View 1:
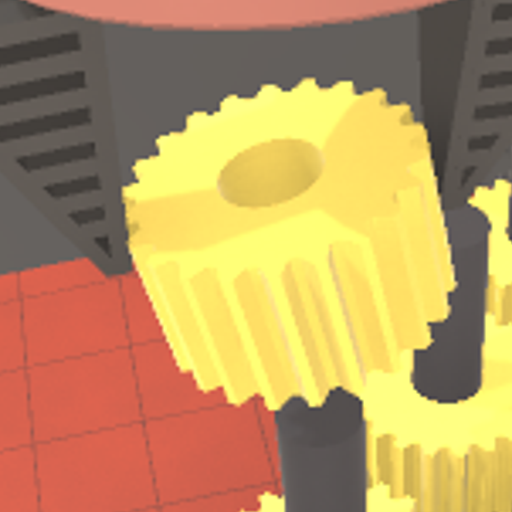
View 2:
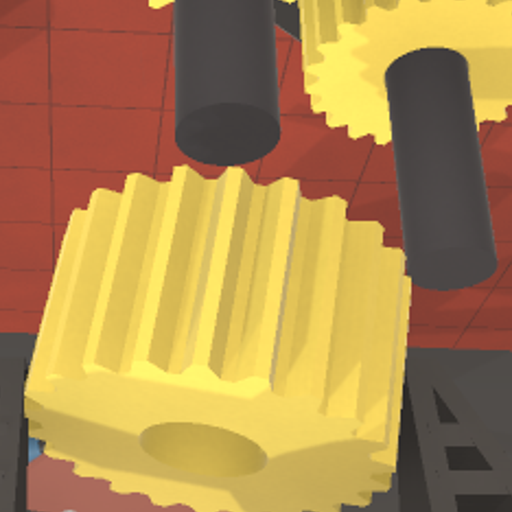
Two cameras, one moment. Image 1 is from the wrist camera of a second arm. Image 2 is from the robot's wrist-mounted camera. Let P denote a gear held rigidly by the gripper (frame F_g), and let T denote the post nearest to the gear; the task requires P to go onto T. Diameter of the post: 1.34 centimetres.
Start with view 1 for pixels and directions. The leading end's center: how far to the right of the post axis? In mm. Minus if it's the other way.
-0.3

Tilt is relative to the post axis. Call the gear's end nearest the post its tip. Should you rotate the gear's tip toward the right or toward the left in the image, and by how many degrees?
Toward the left, 10°

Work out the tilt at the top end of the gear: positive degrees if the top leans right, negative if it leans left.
-10°

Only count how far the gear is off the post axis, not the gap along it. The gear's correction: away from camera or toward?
Toward the camera.

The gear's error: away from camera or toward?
Away from the camera.
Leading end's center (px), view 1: (310, 299)
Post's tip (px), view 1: (319, 413)
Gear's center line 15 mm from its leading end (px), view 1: (284, 217)
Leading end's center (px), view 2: (233, 271)
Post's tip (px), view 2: (227, 135)
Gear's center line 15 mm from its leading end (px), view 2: (213, 386)
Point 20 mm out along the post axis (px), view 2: (231, 273)
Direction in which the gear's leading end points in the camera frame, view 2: [0.19, -0.86, 0.48]
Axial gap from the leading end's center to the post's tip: 20.8 mm
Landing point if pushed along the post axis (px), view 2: (229, 126)
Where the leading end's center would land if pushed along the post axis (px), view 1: (317, 404)
